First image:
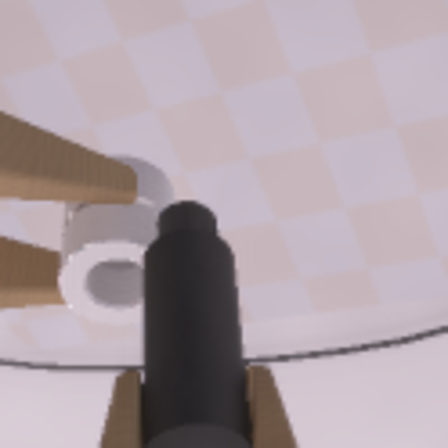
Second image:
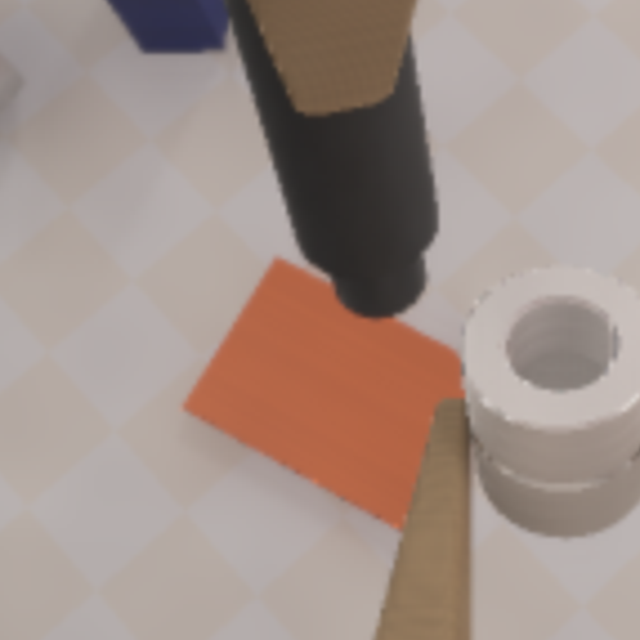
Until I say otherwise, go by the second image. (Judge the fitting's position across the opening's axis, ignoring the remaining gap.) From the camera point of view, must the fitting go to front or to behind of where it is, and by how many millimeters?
To front, 8.7 mm

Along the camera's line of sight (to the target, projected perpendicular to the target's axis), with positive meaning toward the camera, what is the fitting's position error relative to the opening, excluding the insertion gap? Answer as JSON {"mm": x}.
{"mm": -8.7}

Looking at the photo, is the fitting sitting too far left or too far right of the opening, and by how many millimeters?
Too far left, 16.7 mm
